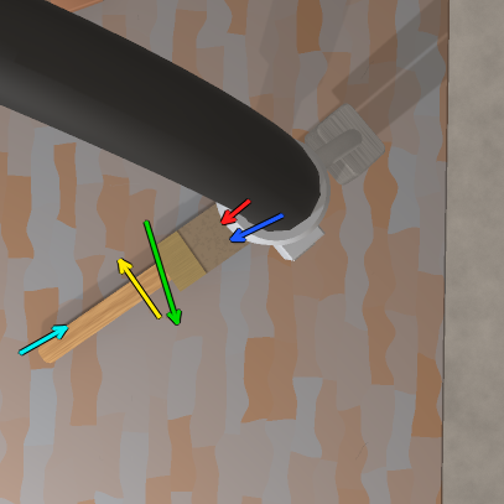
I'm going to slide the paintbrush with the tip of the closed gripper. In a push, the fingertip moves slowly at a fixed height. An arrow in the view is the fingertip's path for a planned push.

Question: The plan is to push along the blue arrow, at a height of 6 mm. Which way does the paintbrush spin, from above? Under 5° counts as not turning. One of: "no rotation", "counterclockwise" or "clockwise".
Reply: no rotation
